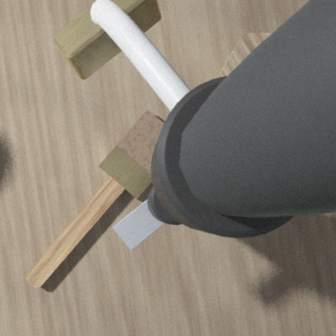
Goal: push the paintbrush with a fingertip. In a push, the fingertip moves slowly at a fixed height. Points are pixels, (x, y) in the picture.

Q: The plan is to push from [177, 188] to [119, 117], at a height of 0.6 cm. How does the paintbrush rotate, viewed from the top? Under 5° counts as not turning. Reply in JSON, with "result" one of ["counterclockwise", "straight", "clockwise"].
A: {"result": "counterclockwise"}
